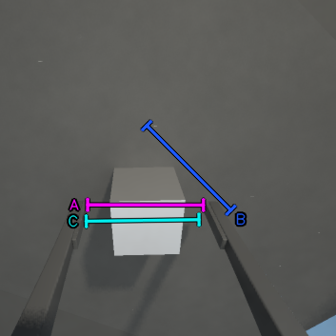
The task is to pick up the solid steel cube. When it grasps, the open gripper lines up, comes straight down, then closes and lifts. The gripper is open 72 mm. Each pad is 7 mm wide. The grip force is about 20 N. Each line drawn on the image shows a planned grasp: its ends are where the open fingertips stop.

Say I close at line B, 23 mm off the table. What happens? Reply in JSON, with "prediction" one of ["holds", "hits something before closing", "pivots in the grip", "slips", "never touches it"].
{"prediction": "never touches it"}
